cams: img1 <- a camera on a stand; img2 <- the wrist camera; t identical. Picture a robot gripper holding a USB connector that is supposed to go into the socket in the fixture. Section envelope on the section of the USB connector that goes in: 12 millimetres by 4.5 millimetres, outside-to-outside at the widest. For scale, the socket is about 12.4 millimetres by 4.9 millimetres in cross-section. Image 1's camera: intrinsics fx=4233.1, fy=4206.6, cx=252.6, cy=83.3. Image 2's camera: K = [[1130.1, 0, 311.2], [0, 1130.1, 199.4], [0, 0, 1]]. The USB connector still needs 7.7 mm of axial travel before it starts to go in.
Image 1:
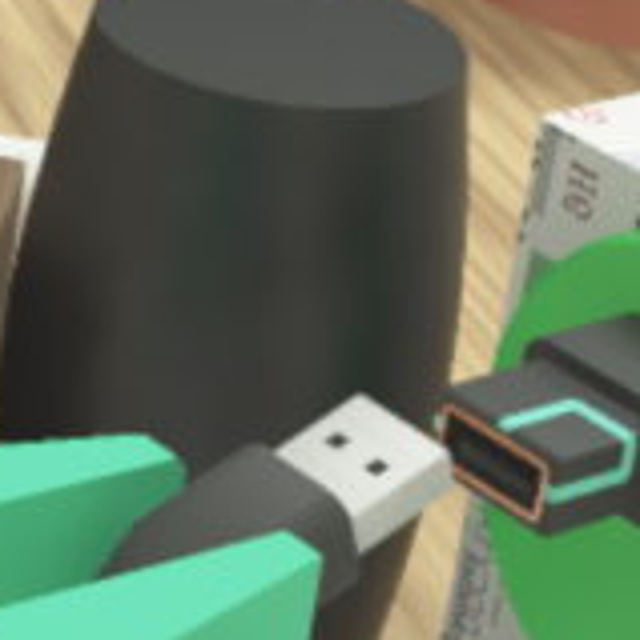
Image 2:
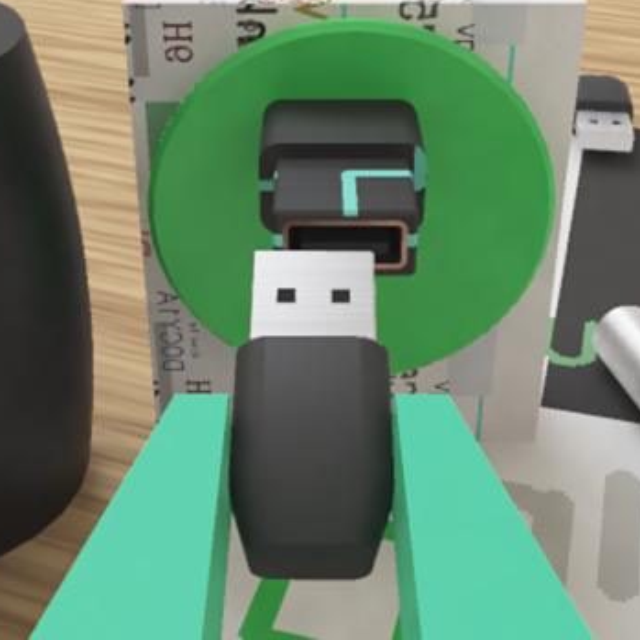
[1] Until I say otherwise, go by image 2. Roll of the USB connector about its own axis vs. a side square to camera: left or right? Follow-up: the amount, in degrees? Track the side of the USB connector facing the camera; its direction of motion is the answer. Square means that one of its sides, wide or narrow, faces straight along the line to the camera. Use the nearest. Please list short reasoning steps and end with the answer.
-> Across its tip, its midline runs from (255, 262) to (372, 263)
Square to the camera, that would run from (255, 262) to (372, 263)
So it's rolled about 0°
So: 0 degrees
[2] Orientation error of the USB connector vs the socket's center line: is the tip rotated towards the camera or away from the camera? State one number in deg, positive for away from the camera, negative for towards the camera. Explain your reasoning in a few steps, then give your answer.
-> If it were straight, the USB connector would be seen about 31° from end-on
It's seen about 53° from end-on
Its back end leans 53 - 31 = 22° away from the camera, so its tip points towards the camera
So: -22
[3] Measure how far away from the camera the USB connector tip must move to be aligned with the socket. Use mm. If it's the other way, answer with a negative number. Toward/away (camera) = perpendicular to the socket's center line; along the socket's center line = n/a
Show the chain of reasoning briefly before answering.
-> Image 2: tip at (313, 263), socket at (345, 245)
Image 1: tip at (407, 440), socket at (491, 462)
Let g be the gap along the axis, d the offset away from image 2's camera, and s the offset to the right in image 2
s ≈ -3.3 mm
In image 2 it looks 1.7 mm out along the axis: 0.51 g + 0.86 d + 0.02 s = 1.7
In image 1 it looks 6.5 mm out along the axis: 0.74 g + 0.4 d - 0.55 s = 6.5
Solving: g = 7.7 mm, d = -2.5 mm
So: +2.5
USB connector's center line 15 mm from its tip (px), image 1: (280, 527)
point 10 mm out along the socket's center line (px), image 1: (411, 486)
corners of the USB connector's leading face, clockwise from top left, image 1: (359, 392), (450, 451), (456, 488), (365, 429)
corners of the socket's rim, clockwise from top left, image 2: (288, 225), (402, 225), (401, 264), (288, 264)
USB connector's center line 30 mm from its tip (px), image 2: (310, 545)
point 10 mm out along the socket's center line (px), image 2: (347, 295)
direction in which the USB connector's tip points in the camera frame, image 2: [0.01, -0.76, 0.65]
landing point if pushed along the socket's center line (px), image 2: (313, 225)
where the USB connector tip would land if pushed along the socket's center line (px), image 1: (469, 422)
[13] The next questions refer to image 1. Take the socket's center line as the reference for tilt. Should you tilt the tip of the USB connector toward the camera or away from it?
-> away
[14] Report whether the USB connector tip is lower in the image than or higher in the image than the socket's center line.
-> higher
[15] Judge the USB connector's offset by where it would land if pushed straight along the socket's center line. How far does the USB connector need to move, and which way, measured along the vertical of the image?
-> 4.0 mm toward the bottom
